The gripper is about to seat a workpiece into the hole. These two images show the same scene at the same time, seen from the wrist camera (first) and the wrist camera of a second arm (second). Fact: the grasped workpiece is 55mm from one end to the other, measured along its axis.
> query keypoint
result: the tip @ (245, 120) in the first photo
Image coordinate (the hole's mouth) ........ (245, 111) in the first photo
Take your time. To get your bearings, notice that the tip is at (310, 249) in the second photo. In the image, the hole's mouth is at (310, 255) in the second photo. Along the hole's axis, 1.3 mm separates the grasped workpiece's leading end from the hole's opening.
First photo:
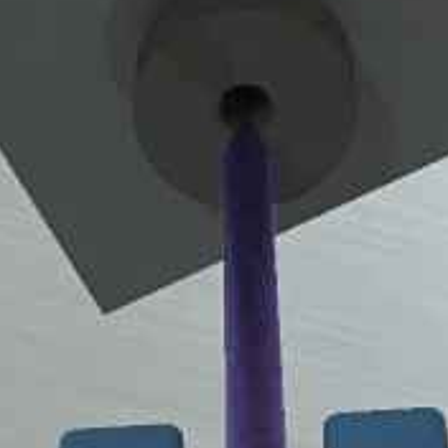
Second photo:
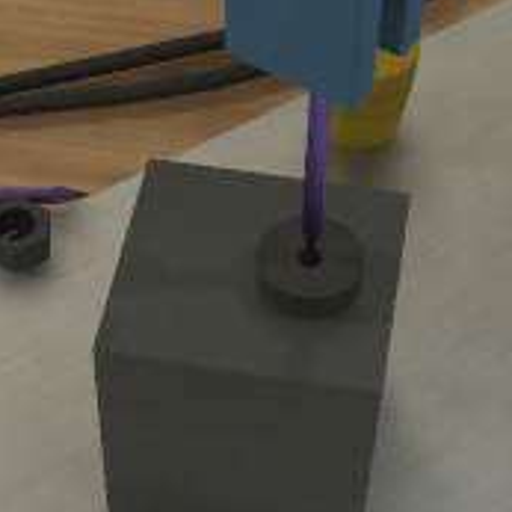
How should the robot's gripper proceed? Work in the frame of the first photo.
It's lined up and straight, so guide it straight in.
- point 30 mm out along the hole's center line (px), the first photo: (252, 404)
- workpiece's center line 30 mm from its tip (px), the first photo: (255, 419)
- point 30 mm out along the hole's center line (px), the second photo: (320, 115)
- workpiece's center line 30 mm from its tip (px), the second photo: (320, 108)
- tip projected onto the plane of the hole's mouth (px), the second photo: (309, 255)
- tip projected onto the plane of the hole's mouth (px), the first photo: (245, 110)
